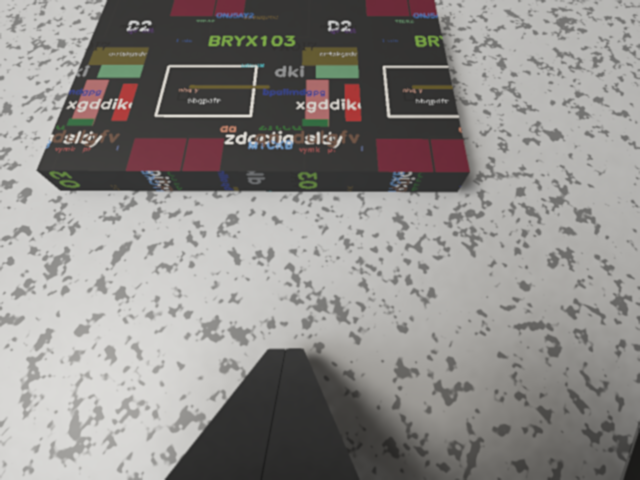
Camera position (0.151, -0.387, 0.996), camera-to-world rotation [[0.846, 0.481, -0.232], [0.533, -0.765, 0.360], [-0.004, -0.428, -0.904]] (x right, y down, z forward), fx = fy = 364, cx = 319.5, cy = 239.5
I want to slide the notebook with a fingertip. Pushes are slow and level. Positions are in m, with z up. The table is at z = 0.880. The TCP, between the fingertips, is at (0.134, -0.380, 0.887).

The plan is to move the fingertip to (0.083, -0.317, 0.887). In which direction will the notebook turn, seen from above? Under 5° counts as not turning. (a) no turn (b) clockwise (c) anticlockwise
a

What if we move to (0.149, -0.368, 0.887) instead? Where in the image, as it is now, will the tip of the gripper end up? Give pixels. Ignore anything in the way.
(351, 343)

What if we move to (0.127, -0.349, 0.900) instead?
(323, 240)

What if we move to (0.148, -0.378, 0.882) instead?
(329, 376)
